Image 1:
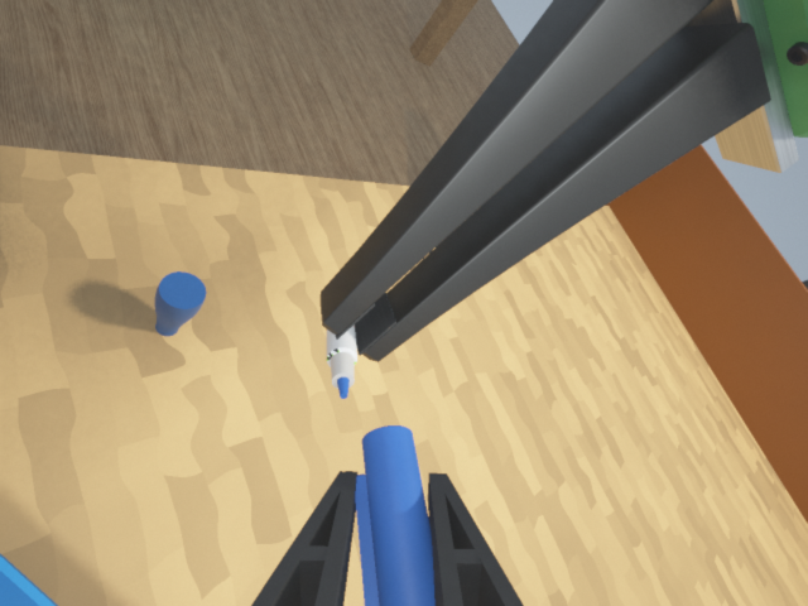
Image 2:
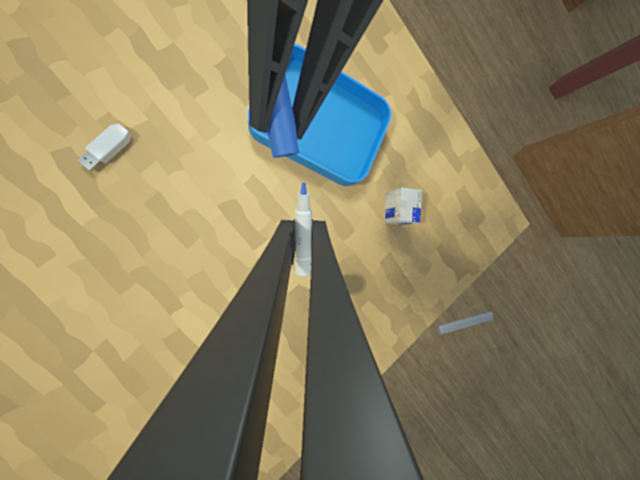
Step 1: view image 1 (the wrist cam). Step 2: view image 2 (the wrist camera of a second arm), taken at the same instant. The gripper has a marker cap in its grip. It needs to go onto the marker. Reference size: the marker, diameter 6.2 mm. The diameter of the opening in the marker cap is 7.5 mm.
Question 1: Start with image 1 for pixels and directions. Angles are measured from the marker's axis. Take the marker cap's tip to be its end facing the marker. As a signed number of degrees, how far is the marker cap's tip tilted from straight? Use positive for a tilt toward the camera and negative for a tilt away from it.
+15°
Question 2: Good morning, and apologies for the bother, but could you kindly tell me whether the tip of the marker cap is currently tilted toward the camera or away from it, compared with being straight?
Toward
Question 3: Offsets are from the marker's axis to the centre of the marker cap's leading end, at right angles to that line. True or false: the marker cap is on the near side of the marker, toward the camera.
False
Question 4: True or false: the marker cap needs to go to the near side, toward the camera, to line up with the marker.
True
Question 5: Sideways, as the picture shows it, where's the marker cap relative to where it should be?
Too far right
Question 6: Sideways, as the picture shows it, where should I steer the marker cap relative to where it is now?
Further left
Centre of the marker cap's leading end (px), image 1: [387, 436]
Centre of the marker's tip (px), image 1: [343, 396]
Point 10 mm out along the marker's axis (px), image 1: [345, 429]
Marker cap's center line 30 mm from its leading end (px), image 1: [411, 602]
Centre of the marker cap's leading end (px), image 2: [286, 155]
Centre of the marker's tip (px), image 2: [303, 182]
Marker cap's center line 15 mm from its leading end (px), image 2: [278, 116]
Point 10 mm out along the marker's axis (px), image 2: [303, 159]
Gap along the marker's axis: 12.2 mm
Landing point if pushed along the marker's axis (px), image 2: [287, 185]
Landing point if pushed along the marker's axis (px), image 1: [381, 395]
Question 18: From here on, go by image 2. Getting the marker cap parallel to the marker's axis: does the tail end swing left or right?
Right
